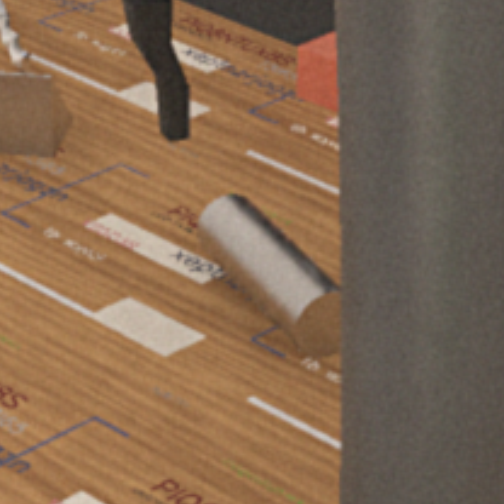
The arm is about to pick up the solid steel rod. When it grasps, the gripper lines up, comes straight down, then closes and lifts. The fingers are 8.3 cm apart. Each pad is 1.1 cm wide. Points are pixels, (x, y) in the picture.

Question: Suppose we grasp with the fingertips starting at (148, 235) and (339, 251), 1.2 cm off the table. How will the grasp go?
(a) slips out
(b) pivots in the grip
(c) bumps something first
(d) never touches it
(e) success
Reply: b
